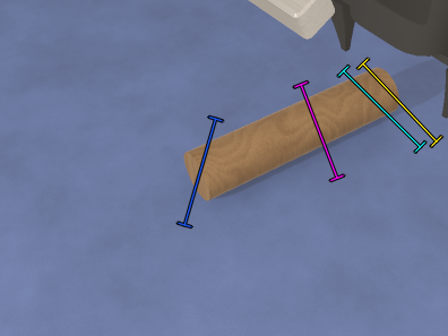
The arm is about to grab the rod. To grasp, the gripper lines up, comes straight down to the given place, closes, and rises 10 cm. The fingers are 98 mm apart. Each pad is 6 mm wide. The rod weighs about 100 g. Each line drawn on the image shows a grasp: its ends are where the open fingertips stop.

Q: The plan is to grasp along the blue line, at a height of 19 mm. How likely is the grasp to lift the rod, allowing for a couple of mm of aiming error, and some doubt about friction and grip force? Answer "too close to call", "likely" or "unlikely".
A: unlikely
